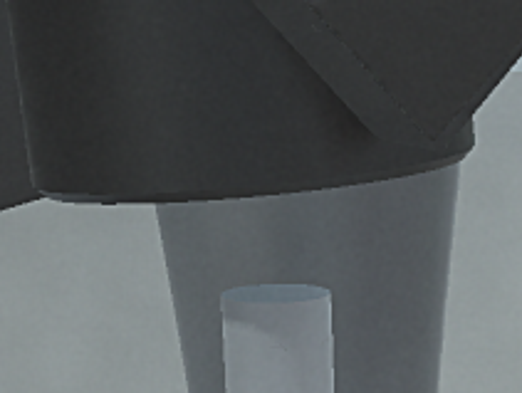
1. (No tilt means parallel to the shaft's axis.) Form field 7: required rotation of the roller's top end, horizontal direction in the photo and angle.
Right, 4.4°
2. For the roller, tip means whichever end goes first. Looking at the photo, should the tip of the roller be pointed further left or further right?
It should be pointed further left.
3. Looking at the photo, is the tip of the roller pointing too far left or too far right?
It's pointing too far right.
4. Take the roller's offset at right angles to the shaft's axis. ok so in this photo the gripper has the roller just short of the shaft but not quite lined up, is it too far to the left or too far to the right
too far to the left
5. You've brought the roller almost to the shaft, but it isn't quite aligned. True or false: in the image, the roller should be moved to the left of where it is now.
False
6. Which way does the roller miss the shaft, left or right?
left
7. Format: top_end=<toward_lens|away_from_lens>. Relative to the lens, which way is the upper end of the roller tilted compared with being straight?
top_end=away_from_lens
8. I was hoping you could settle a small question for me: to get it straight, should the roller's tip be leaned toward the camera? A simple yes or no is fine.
No
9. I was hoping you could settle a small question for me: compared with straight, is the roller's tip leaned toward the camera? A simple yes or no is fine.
Yes
